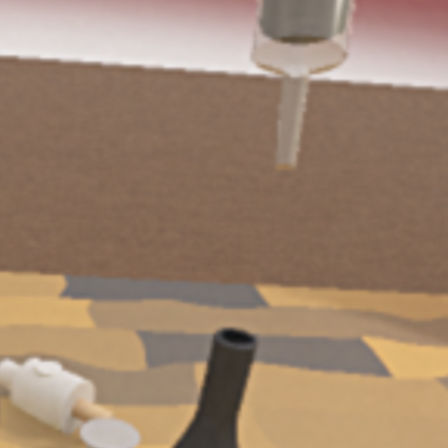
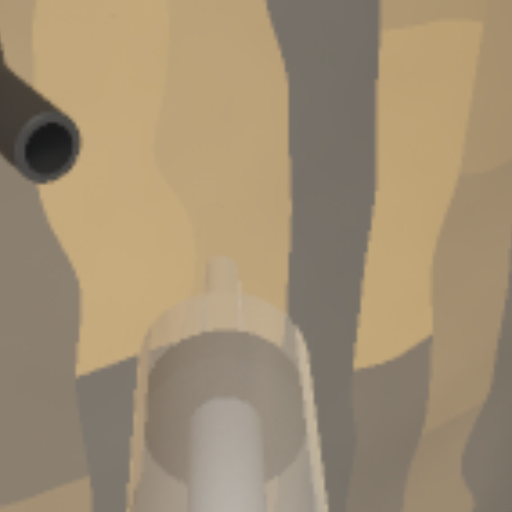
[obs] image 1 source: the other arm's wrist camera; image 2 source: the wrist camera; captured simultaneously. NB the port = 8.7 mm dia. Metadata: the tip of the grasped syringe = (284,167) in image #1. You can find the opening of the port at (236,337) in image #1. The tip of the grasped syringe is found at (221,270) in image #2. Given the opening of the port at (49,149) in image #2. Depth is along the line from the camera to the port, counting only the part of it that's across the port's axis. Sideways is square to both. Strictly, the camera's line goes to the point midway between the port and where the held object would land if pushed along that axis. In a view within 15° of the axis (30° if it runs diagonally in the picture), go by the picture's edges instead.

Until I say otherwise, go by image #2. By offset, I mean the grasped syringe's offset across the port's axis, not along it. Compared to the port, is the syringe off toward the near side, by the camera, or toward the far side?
Toward the far side, 2 mm.
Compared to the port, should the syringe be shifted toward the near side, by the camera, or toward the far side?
Toward the near side, 2 mm.
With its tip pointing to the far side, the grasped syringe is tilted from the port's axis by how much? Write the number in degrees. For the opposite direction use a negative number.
25
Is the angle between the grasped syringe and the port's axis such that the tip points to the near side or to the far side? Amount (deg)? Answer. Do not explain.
Far side, 25°
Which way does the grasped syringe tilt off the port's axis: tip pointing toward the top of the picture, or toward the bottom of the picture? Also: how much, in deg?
Up, 21°
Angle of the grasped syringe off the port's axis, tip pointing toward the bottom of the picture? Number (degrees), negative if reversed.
-21
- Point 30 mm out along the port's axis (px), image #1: (264,227)
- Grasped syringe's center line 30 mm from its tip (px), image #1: (301,33)
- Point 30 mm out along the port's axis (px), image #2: (143,229)
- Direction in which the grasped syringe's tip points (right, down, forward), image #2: [-0.02, -0.65, 0.76]
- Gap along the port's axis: 46 mm
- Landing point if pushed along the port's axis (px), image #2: (68,143)
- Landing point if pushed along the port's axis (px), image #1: (239,343)
